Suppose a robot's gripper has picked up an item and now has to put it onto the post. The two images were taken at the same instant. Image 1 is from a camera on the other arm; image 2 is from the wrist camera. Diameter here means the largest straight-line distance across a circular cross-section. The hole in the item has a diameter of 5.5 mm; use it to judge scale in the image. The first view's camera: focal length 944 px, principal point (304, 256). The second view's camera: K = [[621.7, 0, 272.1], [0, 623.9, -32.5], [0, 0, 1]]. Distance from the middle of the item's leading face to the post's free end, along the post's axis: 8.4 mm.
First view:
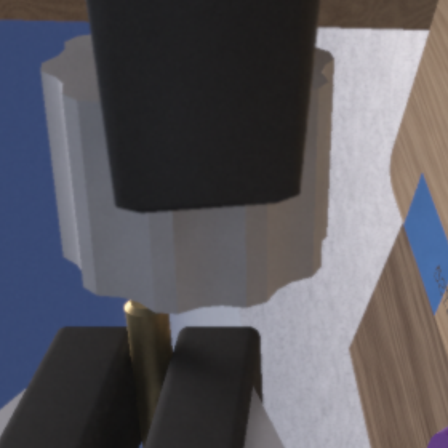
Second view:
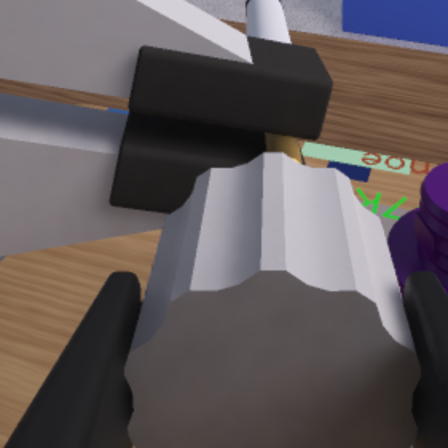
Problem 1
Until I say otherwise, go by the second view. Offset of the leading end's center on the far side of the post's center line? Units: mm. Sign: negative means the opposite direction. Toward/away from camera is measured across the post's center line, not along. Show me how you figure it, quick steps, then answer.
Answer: The second view: leading end at (272, 255), post at (286, 176)
The first view: leading end at (197, 241), post at (145, 300)
Let g be the gap along the axis, d the offset away from the second view's camera, and s the offset to the right in the second view
s ≈ -3.0 mm
In the second view it looks 9.6 mm out along the axis: 0.5 g + 0.87 d + 0.03 s = 9.6
In the first view it looks 6.1 mm out along the axis: 0.86 g + 0.05 d + 0.5 s = 6.1
Solving: g = 8.5 mm, d = 6.3 mm
So: +6.3
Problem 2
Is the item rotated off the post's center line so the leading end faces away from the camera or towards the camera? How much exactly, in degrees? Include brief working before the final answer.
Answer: Leading end at (272, 255)
20 mm back along its center line: (272, 389)
If it were straight, that would be at (282, 383)
The difference has a component of 4.8 px away from the camera
At about 8.44 px/mm, that's 4.8 / 8.44 = 0.6 mm
Its tail end leans asin(0.6 / 20) = 2° that way, so its leading end points towards the camera
So: 2° towards
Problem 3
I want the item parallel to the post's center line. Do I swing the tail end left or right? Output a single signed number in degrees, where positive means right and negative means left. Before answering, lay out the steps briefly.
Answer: Leading end at (272, 255)
20 mm back along its center line: (272, 389)
If it were straight, that would be at (282, 383)
The difference has a component of 10.1 px left
At about 9.9 px/mm, that's 10.1 / 9.9 = 1.0 mm
Its tail end leans asin(1.0 / 20) = 3° that way, so its leading end points right
So: +3
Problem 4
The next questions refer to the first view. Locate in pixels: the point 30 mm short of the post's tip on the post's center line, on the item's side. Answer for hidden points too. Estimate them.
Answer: (118, 55)
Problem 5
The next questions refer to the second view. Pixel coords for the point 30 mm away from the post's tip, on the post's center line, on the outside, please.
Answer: (308, 337)
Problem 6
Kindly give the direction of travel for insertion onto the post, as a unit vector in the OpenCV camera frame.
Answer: [-0.05, -0.19, 0.98]
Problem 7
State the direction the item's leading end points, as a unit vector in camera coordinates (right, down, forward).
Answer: [0.00, -0.22, 0.97]
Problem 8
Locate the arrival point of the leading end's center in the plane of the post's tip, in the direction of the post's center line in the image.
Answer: (269, 218)
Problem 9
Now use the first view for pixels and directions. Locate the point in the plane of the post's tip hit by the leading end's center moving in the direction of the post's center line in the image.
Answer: (202, 304)
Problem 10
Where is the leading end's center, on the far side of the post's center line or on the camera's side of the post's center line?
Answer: camera's side
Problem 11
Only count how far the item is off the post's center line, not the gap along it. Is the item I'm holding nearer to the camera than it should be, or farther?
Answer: It's nearer than it should be.
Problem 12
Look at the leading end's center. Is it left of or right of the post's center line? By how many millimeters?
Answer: 6.6 mm right
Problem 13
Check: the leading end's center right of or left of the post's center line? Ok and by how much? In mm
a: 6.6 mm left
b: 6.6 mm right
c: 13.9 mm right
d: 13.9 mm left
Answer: b
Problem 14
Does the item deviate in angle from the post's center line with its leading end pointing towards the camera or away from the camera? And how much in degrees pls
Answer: 3° away
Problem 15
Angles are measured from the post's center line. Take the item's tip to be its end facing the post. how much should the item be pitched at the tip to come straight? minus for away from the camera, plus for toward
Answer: +3°
